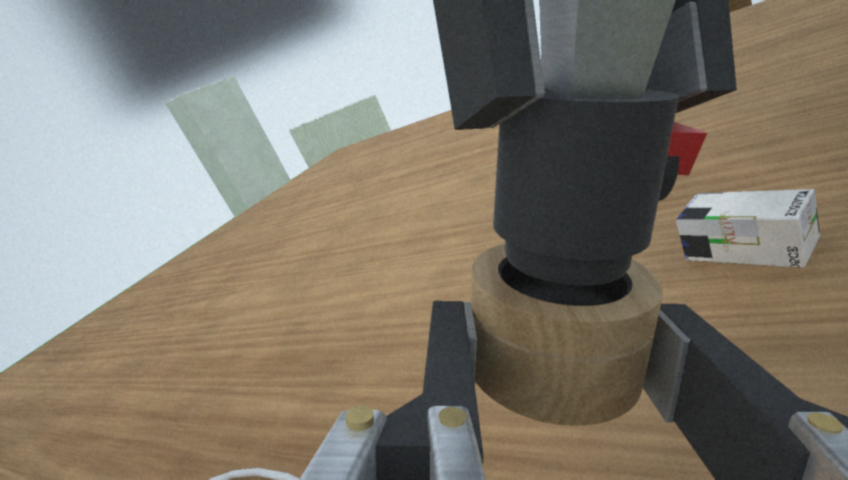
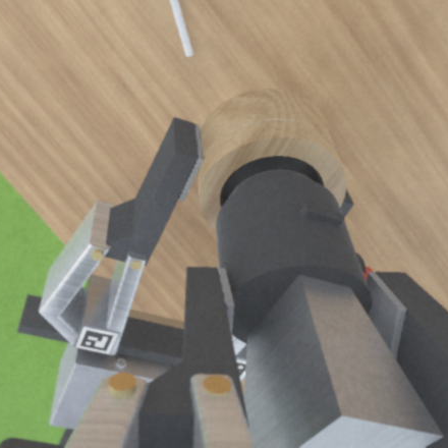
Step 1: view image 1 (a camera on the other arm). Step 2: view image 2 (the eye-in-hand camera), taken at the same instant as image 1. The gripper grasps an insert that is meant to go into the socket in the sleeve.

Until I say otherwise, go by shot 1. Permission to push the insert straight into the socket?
Yes. It's lined up and straight, so guide it straight in.
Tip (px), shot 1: [565, 258]
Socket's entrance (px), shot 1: [563, 273]
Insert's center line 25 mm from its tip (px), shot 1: [577, 160]
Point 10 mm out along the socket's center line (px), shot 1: [567, 236]
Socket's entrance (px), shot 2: [271, 197]
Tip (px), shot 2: [273, 205]
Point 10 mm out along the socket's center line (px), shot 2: [275, 218]
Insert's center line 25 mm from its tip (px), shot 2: [286, 267]
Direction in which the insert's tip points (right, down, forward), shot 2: [0.03, -0.67, 0.74]
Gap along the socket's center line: 4 mm
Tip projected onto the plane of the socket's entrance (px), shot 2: [271, 197]
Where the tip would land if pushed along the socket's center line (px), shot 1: [563, 273]
